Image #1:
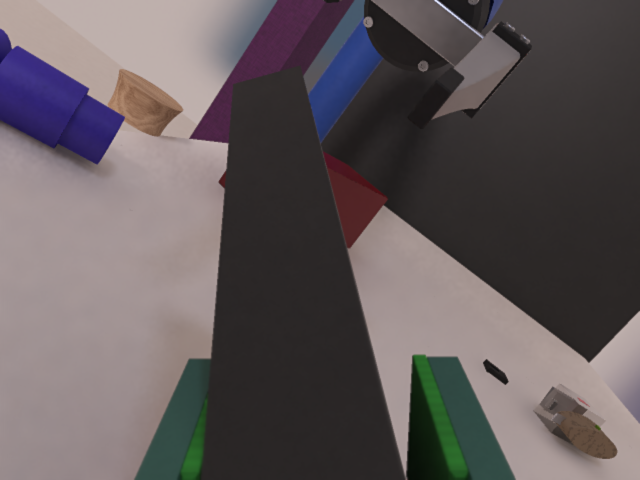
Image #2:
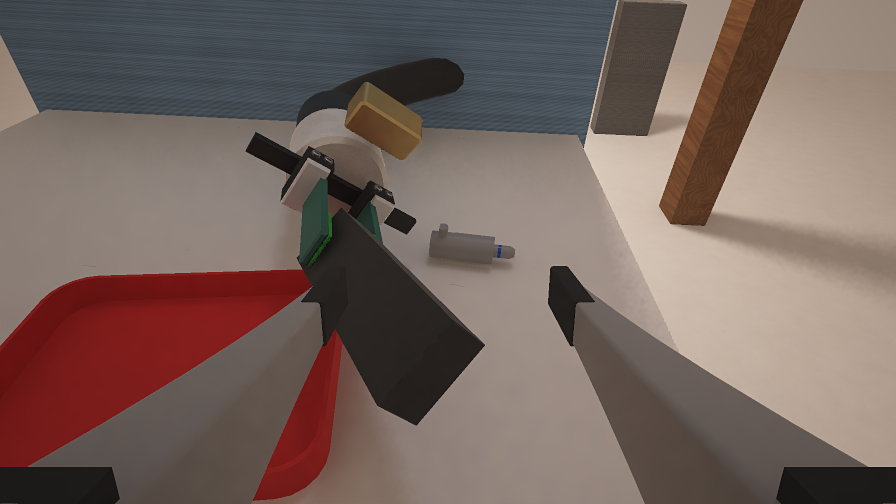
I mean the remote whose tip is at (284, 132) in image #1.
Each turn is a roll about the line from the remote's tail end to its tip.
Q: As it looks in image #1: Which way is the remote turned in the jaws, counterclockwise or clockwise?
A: Counterclockwise
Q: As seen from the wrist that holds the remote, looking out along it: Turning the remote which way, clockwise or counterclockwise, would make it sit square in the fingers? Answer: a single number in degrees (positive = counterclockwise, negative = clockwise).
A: -13
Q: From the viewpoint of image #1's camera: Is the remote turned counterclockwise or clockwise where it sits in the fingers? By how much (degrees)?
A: Counterclockwise, 13 degrees
